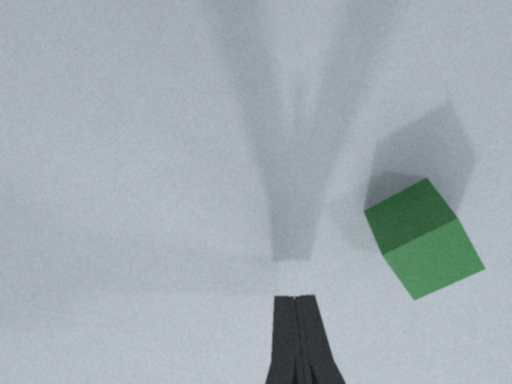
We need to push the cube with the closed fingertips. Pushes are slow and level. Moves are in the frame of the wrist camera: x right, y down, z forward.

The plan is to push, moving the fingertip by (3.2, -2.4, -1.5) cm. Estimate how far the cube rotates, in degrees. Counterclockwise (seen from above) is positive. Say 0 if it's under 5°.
-33

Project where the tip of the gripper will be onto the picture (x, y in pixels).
(400, 251)

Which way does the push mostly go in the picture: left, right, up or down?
right

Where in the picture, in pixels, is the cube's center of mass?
(420, 238)

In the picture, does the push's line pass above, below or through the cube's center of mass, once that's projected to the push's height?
Above it
